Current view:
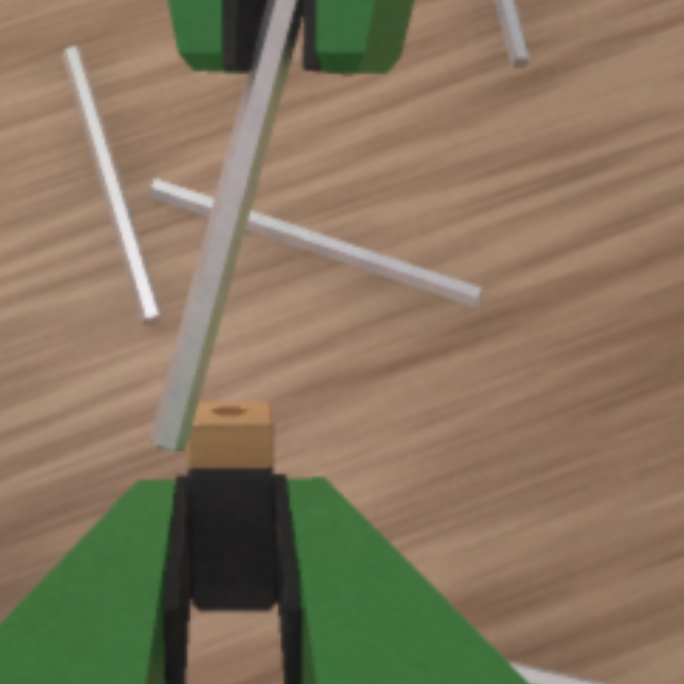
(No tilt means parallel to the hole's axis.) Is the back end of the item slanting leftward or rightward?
It slants rightward.
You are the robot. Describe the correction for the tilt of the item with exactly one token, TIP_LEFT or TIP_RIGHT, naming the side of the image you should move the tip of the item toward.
TIP_RIGHT
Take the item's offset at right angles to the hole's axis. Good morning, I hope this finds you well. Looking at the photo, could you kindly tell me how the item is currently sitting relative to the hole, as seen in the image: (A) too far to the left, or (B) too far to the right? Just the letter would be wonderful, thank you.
A
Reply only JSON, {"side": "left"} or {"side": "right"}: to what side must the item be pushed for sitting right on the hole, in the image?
{"side": "right"}
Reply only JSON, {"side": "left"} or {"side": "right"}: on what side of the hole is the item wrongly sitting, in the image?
{"side": "left"}
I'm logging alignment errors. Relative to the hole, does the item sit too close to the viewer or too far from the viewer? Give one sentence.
It sits too close to the viewer.
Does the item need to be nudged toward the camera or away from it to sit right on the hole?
Away from it
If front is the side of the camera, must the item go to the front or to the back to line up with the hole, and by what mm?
To the back, 25 mm.
